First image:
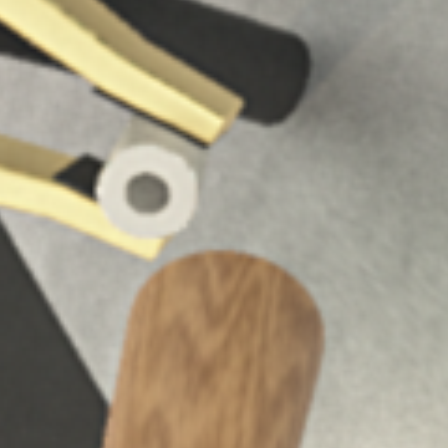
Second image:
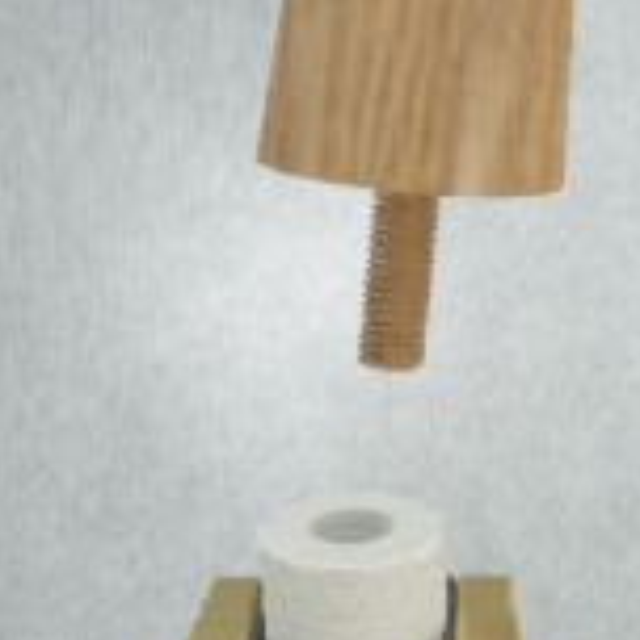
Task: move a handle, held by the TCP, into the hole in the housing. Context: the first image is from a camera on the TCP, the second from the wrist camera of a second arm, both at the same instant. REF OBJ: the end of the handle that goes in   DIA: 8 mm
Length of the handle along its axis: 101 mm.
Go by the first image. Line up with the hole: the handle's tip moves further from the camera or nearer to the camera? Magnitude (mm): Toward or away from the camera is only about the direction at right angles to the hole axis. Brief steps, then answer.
The first image: leading end at (240, 273), hole at (147, 194)
The second image: leading end at (390, 362), hole at (352, 525)
Let g be the gap along the axis, d the offset away from the first image's camera, and s the offset to the right in the first image
s ≈ 20.6 mm
In the first image it looks 8.0 mm out along the axis: 0.36 g + 0.93 d - 0.12 s = 8.0
In the second image it looks 18.8 mm out along the axis: 0.92 g + 0.04 d + 0.4 s = 18.8
Solving: g = 11.2 mm, d = 6.9 mm
Answer: 6.9 mm nearer
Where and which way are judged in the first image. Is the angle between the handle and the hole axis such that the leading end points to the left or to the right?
Right
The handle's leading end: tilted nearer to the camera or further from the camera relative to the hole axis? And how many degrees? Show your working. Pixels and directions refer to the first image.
If it were straight, the handle would be seen about 24° from end-on
It's seen about 29° from end-on
Its rear end leans 29 - 24 = 5° further from the camera, so its leading end points nearer to the camera
Answer: 5° nearer
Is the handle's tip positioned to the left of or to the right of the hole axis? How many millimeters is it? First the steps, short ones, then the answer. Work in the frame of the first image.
Leading end at (240, 273), hole at (147, 194)
Gap along the axis ≈ 11.2 mm
Pushed straight in, it lands at (243, 250)
Its miss has a component of 106.9 px to the right
Scale that way ≈ 5.19 px/mm
Offset = 106.9 / 5.19 = 20.6 mm
Answer: 20.6 mm right
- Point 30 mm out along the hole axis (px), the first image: (125, 254)
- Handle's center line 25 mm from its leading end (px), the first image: (224, 344)
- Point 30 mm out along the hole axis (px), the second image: (344, 240)
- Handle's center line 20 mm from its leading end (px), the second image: (407, 193)
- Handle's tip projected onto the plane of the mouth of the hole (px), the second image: (391, 452)
